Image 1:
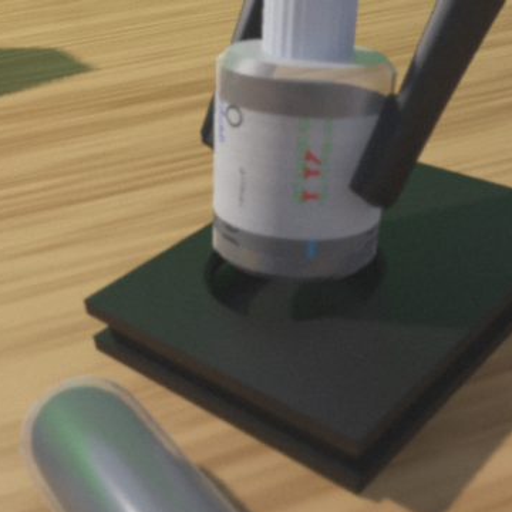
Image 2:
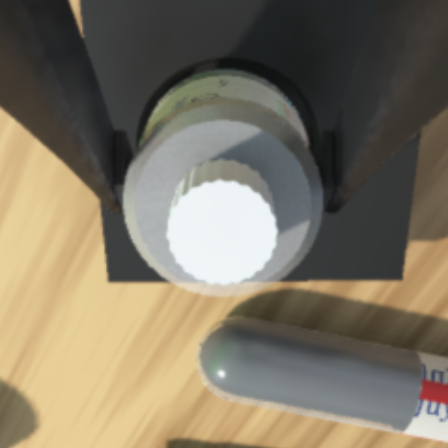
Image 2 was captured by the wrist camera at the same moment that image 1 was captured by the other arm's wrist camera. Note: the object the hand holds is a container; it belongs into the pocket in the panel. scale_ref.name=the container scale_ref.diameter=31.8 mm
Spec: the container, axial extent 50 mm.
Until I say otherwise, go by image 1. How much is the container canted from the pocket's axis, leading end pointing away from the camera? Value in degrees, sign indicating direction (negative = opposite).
-8.8
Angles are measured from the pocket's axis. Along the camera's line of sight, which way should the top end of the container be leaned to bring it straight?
Toward the camera
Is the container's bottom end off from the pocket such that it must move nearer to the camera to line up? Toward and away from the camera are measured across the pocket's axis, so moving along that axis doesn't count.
yes
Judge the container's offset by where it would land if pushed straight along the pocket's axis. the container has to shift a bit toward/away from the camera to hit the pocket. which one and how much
toward, 1 mm
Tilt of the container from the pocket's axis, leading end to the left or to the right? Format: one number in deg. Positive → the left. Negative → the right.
6.9
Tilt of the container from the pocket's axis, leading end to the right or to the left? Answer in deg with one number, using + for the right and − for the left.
-6.9
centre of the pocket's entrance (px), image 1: (294, 266)
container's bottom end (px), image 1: (293, 252)
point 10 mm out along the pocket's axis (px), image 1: (292, 222)
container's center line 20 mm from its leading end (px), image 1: (300, 152)
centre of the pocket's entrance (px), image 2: (227, 147)
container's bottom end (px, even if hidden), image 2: (225, 150)
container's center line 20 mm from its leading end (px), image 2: (224, 178)
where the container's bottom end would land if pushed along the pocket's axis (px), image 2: (225, 144)
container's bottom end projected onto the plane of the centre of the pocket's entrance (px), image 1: (294, 264)
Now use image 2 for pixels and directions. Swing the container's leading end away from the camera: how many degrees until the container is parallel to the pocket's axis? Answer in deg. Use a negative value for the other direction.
-11.2
